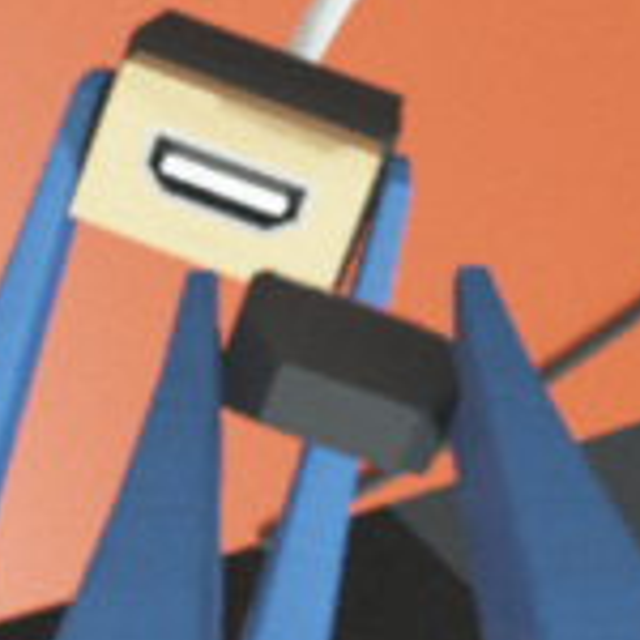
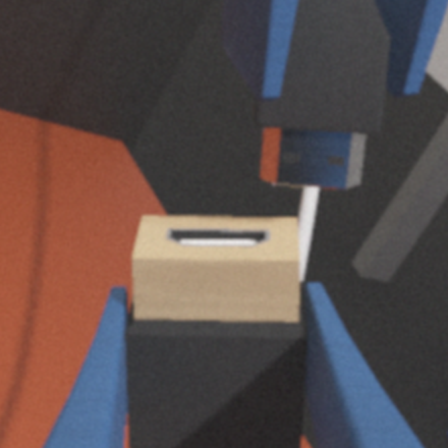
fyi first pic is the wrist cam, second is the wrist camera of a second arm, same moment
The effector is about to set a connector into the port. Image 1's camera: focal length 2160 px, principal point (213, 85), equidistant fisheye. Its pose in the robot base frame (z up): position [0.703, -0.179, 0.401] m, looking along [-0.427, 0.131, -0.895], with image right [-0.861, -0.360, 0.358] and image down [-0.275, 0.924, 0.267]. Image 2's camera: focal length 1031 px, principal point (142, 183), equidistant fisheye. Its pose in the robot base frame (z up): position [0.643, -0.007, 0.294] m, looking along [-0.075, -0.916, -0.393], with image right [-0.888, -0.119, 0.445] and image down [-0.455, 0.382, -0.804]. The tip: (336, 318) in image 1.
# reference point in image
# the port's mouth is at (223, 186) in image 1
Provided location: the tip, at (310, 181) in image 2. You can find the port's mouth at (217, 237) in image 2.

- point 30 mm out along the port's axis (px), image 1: (188, 246)
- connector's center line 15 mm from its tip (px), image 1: (337, 367)
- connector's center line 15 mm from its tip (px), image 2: (319, 79)
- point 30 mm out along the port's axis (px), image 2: (217, 41)
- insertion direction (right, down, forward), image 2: [0.03, 0.92, 0.38]
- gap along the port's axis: 11 mm
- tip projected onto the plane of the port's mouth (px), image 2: (307, 253)
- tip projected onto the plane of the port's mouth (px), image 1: (341, 291)
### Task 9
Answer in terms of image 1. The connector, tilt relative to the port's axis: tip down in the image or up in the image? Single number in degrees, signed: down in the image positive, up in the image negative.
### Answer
-3
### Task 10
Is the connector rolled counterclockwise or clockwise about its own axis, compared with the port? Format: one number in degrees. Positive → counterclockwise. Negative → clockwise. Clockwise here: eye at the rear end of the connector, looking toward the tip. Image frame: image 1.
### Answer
0
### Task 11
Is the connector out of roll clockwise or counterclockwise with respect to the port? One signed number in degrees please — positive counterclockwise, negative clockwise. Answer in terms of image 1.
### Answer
0
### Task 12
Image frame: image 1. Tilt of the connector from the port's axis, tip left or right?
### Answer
left
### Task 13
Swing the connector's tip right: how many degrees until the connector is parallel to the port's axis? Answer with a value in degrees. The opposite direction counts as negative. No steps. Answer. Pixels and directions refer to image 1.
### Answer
3
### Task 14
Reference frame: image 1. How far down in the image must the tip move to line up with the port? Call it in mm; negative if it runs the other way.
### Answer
-9
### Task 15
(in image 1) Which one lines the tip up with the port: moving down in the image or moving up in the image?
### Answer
up
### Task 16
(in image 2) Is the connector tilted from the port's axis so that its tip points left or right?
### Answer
left
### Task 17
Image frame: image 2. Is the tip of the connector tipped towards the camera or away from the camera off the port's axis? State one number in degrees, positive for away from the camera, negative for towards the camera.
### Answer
1
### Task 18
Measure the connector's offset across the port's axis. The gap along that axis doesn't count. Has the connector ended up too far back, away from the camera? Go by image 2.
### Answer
No
